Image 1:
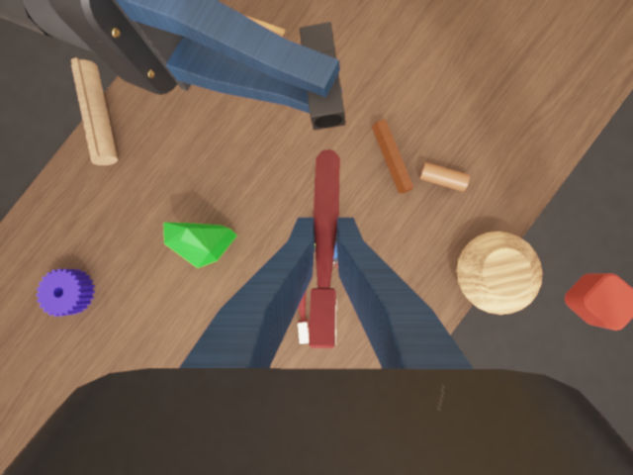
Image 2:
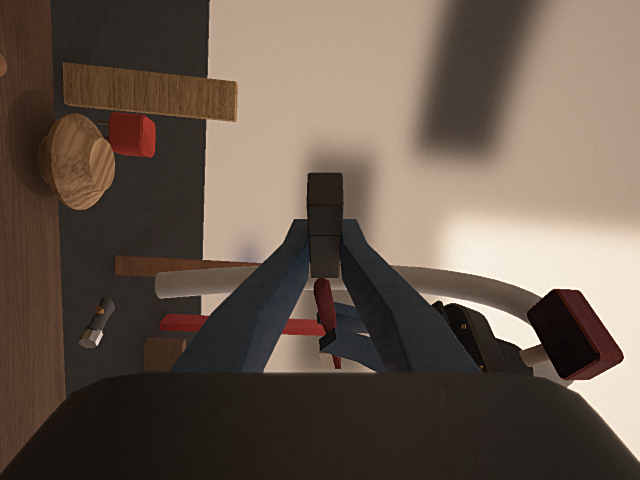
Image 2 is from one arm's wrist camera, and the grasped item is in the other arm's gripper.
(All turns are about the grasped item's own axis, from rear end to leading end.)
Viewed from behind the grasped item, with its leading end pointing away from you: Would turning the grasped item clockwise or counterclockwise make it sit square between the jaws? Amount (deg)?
Clockwise, 9°
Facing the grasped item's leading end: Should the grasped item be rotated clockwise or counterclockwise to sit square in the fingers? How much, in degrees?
Counterclockwise, 9°
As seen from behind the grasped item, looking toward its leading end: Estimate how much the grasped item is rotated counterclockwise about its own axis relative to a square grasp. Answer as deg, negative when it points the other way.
9
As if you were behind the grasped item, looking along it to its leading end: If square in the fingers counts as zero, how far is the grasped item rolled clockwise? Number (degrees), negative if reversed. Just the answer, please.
-9
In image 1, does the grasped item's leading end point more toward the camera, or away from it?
Away
